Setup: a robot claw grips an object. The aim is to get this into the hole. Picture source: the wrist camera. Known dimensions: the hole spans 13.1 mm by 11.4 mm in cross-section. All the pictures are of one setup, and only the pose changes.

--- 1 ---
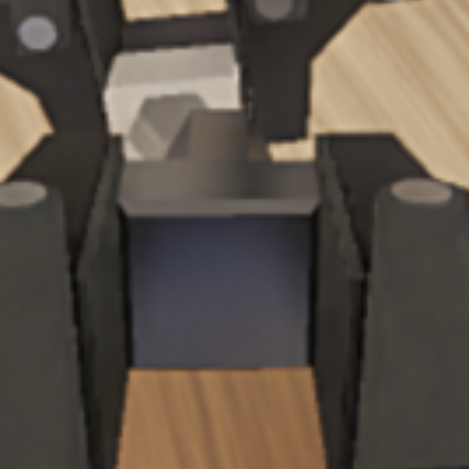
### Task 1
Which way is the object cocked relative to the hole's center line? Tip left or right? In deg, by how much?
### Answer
Left, 1.0°
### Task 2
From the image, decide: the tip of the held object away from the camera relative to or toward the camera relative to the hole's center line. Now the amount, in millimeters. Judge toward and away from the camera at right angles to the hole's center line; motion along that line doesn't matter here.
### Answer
Toward, 1 mm
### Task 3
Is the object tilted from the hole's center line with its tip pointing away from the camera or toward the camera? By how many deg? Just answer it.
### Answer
Away, 8.4°
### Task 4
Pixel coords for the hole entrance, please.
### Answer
(176, 134)

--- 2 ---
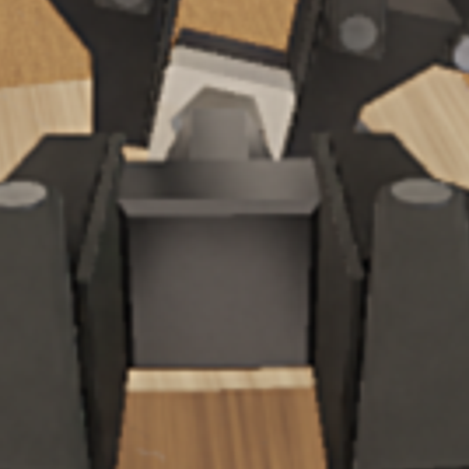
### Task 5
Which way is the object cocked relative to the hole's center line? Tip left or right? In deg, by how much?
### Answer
Left, 1.3°
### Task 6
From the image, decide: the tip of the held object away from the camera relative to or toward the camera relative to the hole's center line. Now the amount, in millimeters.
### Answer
0 mm
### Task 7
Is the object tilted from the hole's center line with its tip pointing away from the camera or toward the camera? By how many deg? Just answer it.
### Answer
Toward, 2.0°
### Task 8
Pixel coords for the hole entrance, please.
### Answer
(219, 132)

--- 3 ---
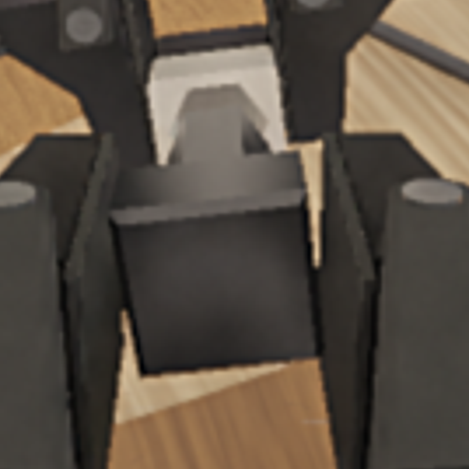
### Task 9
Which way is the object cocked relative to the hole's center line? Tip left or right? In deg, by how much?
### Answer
Right, 0.4°
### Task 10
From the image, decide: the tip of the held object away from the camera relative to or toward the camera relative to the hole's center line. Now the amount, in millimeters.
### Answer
0 mm
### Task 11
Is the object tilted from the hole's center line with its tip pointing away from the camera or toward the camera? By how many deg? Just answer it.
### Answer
0.0°
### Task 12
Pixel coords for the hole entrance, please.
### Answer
(218, 127)

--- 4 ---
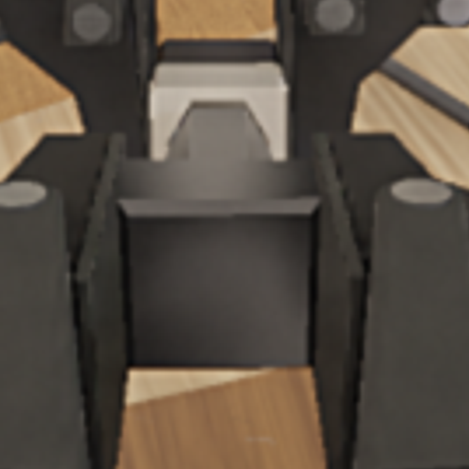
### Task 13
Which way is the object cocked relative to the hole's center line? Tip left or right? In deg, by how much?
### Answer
0.0°
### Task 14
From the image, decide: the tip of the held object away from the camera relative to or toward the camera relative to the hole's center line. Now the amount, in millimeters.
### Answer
0 mm
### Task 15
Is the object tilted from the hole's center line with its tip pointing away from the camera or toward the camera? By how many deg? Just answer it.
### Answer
0.0°
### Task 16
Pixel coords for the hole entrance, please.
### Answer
(218, 143)

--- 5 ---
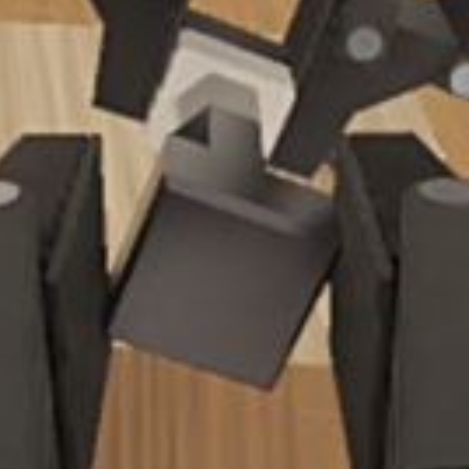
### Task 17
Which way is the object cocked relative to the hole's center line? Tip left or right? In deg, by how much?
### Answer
Left, 0.1°
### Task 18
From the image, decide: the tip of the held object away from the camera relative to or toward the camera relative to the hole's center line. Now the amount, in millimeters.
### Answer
0 mm
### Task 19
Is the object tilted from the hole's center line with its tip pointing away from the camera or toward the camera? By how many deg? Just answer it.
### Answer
Away, 0.1°
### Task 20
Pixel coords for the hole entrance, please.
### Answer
(218, 117)

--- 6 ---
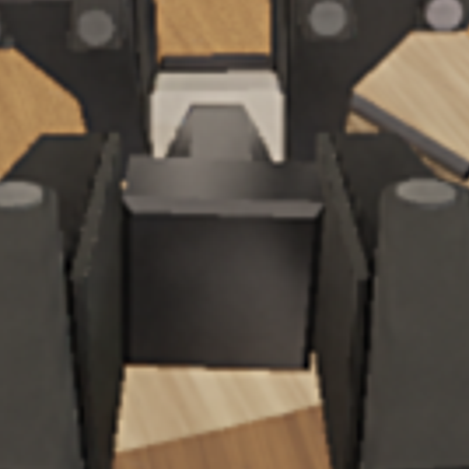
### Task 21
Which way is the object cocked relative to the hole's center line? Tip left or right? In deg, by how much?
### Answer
Right, 0.4°
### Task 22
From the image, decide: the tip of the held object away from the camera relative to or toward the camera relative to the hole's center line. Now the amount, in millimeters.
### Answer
Toward, 2 mm
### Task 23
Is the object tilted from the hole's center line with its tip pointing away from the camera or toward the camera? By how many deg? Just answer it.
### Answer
Toward, 4.0°
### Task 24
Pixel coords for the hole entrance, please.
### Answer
(217, 145)

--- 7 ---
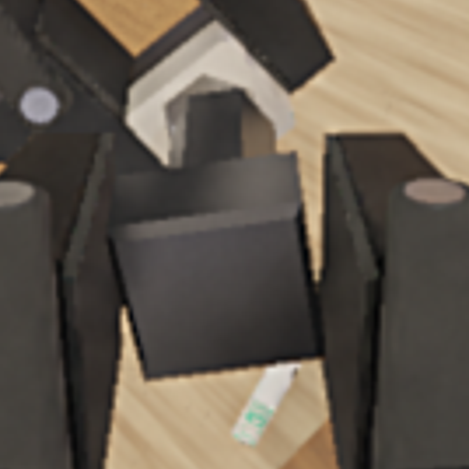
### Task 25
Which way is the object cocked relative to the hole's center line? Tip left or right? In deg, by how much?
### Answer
Right, 3.6°
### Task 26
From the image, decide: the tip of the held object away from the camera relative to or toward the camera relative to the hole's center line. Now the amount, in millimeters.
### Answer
Toward, 1 mm
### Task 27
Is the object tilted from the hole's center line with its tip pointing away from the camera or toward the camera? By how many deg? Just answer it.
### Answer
Toward, 2.6°
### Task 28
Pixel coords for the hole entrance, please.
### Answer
(211, 121)

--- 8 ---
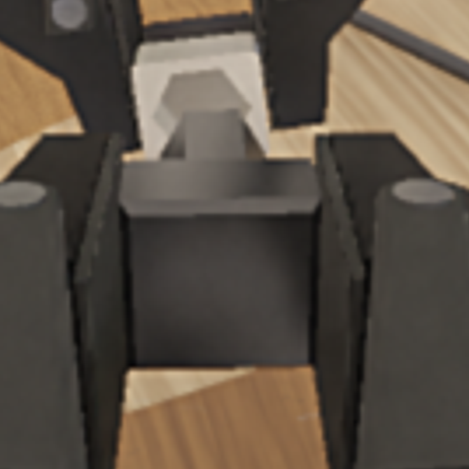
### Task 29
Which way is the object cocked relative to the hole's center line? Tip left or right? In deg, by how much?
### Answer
Left, 1.4°
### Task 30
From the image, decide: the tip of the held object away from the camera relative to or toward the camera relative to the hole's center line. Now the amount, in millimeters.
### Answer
Away, 1 mm
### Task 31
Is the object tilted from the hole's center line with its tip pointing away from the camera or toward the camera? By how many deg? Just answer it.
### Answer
Away, 0.2°
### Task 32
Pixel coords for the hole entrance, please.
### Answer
(201, 112)
